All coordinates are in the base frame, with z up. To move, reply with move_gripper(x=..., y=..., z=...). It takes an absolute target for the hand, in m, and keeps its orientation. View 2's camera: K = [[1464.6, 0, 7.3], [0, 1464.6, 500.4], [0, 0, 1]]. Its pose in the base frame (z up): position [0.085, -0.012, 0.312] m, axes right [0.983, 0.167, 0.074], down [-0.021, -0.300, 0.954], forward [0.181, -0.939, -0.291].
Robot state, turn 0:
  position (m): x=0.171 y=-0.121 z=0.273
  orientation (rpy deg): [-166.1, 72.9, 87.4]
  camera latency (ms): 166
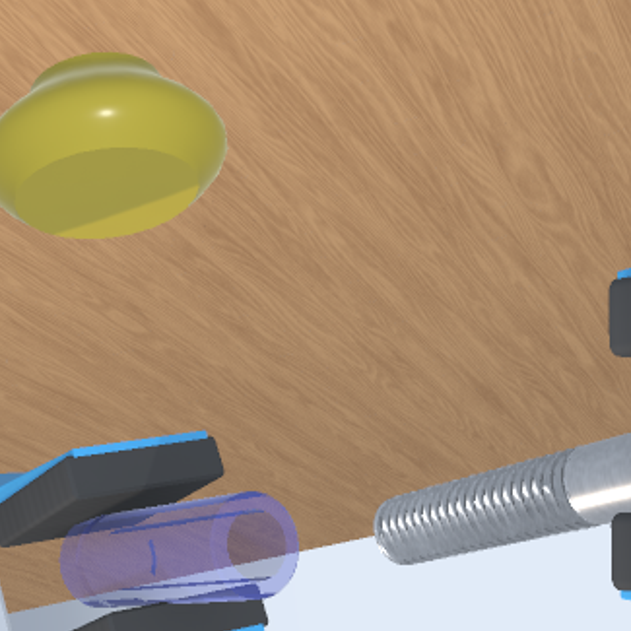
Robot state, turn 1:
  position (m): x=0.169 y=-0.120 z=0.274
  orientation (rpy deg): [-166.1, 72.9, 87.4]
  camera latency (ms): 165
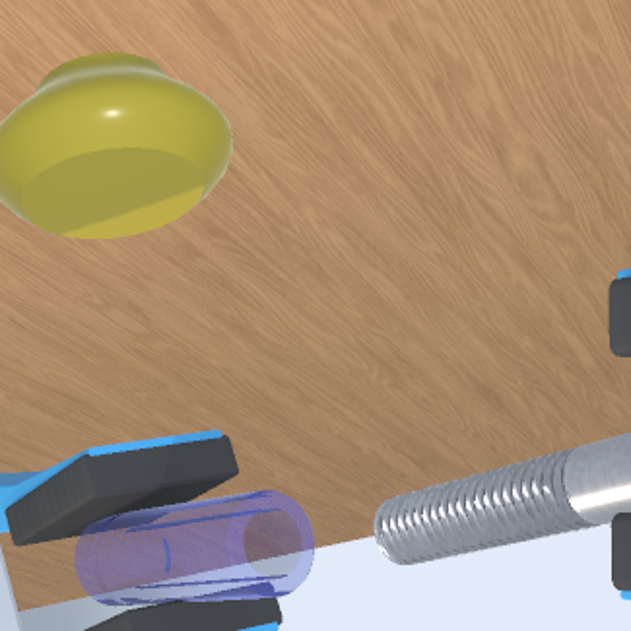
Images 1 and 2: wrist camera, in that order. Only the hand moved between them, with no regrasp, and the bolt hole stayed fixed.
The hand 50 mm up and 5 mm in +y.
move_gripper(x=0.169, y=-0.115, z=0.324)
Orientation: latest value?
[-166.1, 72.9, 87.4]
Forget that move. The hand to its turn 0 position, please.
move_gripper(x=0.171, y=-0.121, z=0.273)
